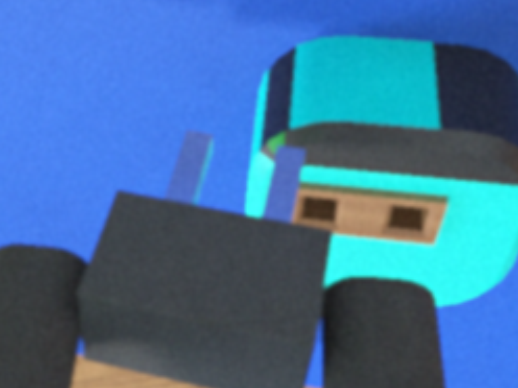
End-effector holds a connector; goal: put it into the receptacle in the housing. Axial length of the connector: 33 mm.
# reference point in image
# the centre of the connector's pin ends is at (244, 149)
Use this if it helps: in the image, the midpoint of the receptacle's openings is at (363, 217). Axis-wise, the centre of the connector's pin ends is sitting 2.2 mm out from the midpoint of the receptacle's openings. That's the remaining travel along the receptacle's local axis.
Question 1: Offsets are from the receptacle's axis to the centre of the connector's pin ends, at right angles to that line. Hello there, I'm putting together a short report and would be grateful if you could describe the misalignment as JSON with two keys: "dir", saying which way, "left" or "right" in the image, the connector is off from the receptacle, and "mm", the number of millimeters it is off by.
{"dir": "left", "mm": 16.3}

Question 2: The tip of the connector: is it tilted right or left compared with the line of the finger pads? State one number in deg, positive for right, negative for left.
8

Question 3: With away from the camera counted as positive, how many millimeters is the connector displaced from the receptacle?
-14.2 mm

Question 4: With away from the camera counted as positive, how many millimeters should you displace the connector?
14.2 mm

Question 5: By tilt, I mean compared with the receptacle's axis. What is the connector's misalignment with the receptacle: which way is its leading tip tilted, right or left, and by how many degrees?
Right, 5 degrees

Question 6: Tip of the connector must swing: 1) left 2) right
1

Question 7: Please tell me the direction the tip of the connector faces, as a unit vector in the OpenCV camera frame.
[0.29, -0.71, 0.65]

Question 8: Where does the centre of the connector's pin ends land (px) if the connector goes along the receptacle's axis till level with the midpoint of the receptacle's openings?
(245, 138)

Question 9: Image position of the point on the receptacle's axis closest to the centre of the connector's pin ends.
(363, 228)
